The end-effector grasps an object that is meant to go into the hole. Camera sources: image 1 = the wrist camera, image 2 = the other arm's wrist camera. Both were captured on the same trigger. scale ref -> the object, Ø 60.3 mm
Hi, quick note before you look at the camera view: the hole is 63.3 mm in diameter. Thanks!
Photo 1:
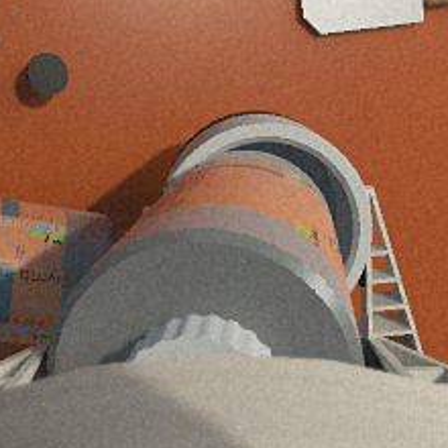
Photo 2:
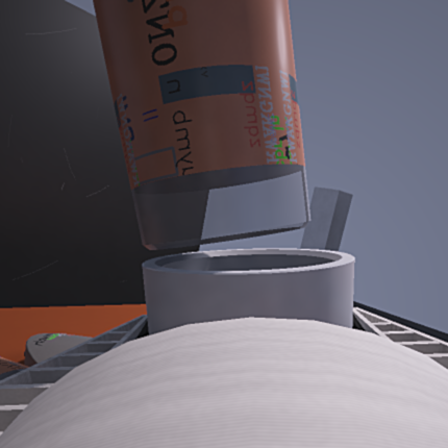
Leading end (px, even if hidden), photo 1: [244, 240]
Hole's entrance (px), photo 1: [264, 235]
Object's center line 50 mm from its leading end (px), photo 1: [234, 278]
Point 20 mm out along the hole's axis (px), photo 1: [269, 249]
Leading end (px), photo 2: [228, 237]
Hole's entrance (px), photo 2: [248, 257]
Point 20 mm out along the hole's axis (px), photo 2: [246, 201]
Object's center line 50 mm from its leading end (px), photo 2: [204, 86]
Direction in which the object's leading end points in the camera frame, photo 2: [0.14, 0.96, 0.23]
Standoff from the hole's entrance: 7.4 mm
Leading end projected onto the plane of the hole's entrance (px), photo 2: [229, 258]
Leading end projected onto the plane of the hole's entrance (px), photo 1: [243, 236]
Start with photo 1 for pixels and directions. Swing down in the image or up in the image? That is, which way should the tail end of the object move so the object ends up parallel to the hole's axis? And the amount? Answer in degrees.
0 degrees
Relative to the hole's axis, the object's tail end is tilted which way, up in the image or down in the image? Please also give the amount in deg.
0 degrees
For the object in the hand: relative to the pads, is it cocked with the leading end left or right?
Right
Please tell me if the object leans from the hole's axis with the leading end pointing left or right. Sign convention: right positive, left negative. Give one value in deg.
6
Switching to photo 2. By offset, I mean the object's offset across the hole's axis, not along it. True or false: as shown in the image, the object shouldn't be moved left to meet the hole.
True
